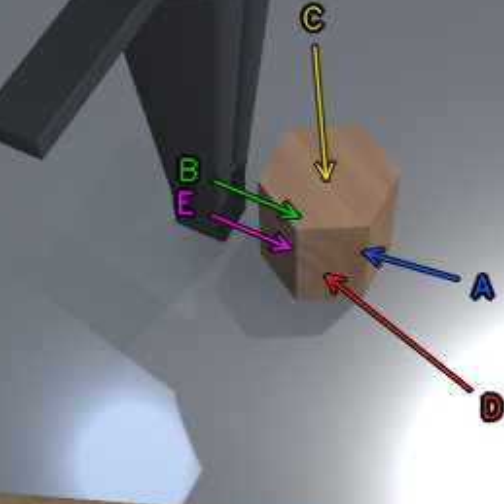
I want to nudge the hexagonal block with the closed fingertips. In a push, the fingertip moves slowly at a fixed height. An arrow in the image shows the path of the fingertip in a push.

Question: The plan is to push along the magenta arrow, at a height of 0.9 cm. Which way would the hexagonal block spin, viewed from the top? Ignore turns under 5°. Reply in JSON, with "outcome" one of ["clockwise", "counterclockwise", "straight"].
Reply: {"outcome": "counterclockwise"}
